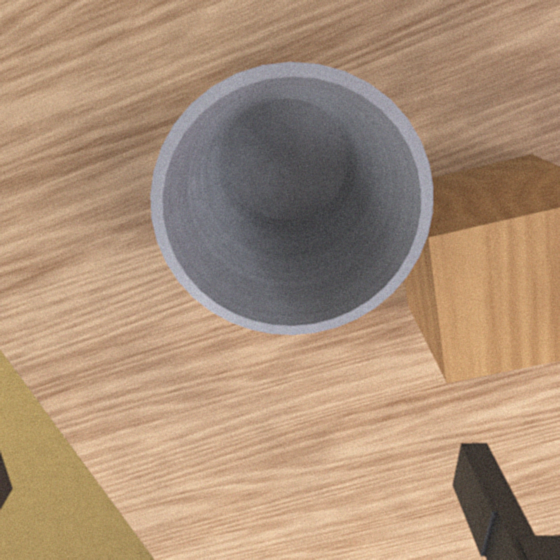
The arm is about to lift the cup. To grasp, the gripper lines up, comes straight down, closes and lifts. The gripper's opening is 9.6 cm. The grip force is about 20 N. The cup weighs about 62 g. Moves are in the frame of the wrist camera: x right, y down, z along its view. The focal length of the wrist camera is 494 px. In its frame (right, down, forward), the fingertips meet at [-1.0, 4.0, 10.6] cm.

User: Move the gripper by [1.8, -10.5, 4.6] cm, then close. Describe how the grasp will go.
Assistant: A finger catches its edge, and pushes it aside.

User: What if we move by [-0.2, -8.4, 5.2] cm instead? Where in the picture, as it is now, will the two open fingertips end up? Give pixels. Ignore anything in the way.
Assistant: [91, 142] and [392, 141]
